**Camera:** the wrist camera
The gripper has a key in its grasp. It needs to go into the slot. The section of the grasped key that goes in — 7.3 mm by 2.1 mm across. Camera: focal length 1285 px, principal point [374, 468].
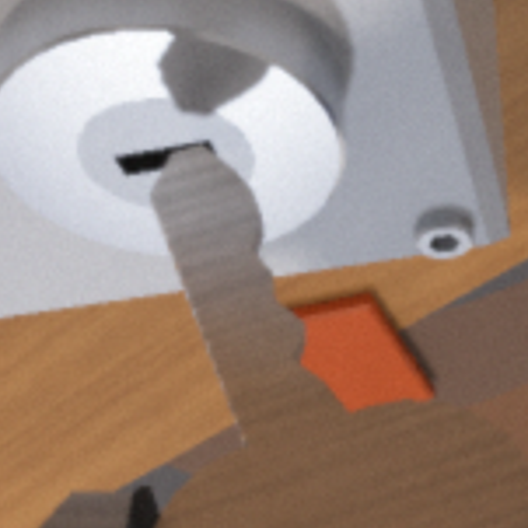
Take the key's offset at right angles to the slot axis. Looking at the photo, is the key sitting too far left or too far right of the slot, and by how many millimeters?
Too far right, 2 mm

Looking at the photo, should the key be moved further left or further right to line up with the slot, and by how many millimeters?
Further left, 2 mm

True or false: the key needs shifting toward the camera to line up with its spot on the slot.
False

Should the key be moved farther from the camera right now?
Yes

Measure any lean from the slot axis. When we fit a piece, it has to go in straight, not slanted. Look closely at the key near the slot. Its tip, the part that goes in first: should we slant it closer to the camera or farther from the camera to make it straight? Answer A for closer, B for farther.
A

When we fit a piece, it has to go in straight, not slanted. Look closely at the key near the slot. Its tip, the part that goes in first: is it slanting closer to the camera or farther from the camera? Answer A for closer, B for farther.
B

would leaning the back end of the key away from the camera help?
yes

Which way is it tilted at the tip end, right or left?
left

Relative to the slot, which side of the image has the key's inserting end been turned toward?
Left

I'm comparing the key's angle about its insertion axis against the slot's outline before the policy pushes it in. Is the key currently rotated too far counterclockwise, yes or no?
No.

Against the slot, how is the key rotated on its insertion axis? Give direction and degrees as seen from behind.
Clockwise 13.5°
